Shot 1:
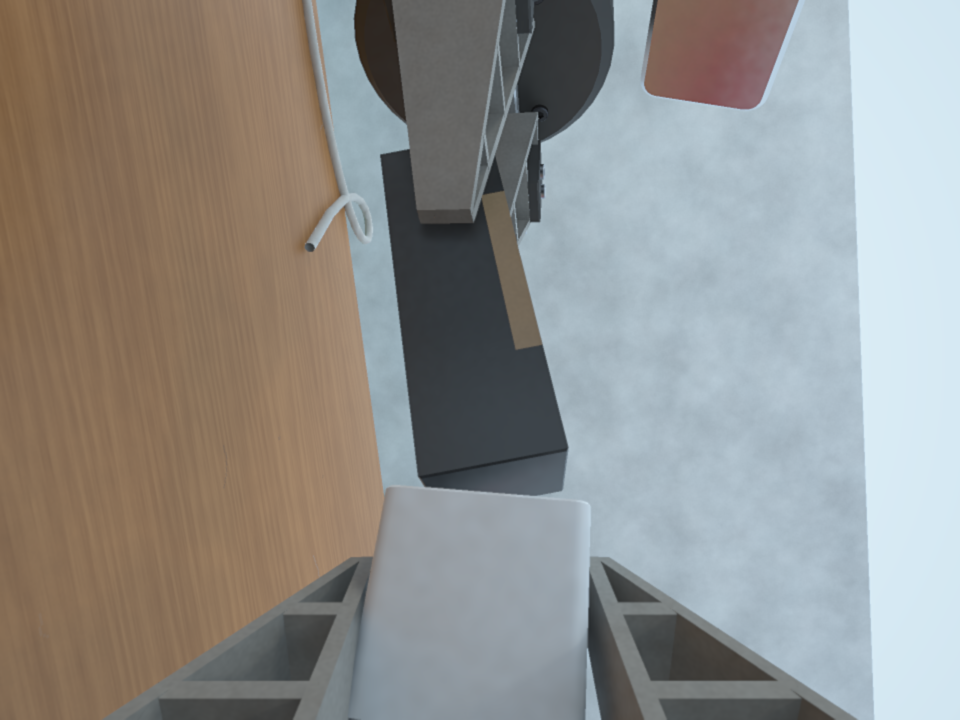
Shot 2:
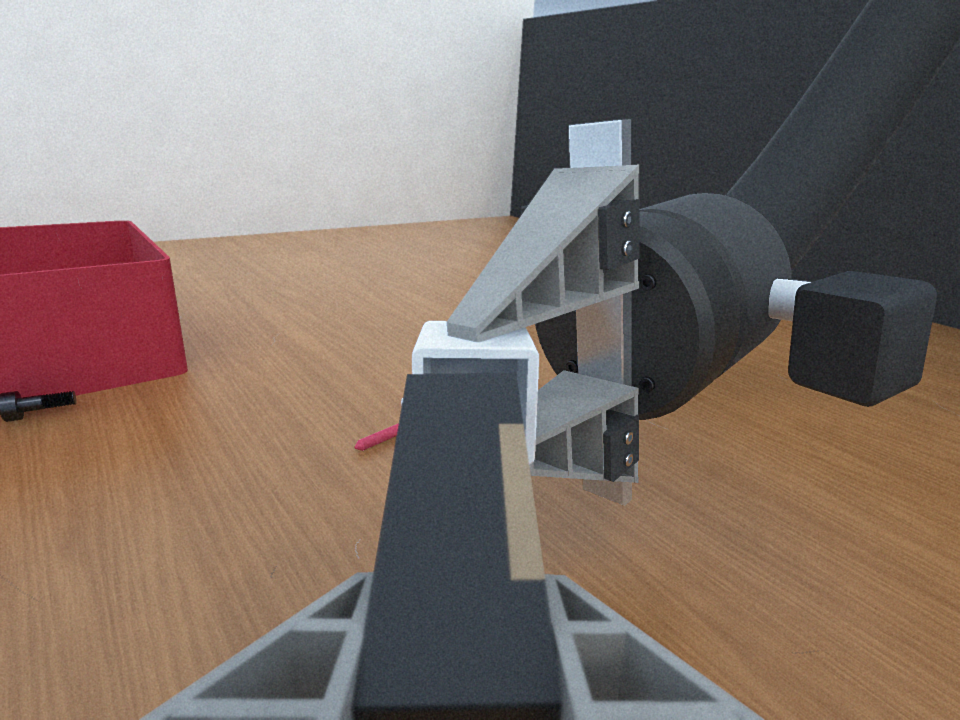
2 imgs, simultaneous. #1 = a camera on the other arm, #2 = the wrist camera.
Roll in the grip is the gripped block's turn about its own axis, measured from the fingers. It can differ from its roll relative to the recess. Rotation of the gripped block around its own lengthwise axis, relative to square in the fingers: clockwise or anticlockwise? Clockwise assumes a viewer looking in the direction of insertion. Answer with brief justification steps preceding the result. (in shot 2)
Across its tip, its midline runs from (410,417) to (514,416)
Square in the fingers, that would run from (410,416) to (514,417)
So it's rolled about 2° anticlockwise
Final answer: Anticlockwise
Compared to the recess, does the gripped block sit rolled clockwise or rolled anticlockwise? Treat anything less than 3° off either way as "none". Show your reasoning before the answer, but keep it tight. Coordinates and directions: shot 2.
Across its tip, its midline runs from (410,417) to (514,416)
Matched to the recess, that would run from (410,416) to (514,417)
So it's rolled about 1° anticlockwise
Final answer: none
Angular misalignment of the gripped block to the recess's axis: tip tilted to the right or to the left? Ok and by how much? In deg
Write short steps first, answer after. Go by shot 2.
Tip at (462,416)
50 mm back along its center line: (460,603)
If it were straight, that would be at (459,531)
The difference has a component of 0.9 px to the right
At about 6.55 px/mm, that's 0.9 / 6.55 = 0.1 mm
Its tail end leans asin(0.1 / 50) = 0° that way
Final answer: 0°
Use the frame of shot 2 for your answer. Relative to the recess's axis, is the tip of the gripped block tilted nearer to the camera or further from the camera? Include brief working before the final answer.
If it were straight, the gripped block would be seen about 20° from end-on
It's seen about 36° from end-on
Its tail end leans 36 - 20 = 16° further from the camera, so its tip points nearer to the camera
Final answer: Nearer
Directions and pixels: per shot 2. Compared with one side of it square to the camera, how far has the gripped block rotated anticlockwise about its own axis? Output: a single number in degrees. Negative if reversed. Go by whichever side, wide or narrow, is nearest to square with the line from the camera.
1
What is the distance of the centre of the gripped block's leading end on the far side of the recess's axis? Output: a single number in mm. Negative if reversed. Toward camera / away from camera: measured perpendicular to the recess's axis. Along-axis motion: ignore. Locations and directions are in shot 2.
0.1
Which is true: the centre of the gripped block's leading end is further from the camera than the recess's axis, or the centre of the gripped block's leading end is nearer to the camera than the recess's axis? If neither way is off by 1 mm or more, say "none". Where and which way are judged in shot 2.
none
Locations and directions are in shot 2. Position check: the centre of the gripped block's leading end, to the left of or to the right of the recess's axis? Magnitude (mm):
Left, 2.9 mm
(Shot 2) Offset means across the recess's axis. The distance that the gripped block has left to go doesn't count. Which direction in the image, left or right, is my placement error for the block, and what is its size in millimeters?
Left, 2.9 mm
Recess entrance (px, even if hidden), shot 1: (494,515)
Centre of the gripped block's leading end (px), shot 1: (498,485)
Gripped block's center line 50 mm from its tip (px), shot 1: (456,260)
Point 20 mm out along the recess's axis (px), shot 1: (505,404)
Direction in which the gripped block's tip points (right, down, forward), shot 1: [0.16, 0.87, -0.47]
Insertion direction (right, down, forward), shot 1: [-0.11, 0.88, -0.46]
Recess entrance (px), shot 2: (475,408)
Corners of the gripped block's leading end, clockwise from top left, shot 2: (407,373), (516,371), (513,456), (413,458)
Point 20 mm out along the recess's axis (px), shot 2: (476,439)
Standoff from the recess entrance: 5.9 mm
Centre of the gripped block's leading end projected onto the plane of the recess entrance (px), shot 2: (462,408)
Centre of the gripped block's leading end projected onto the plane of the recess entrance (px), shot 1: (495,519)
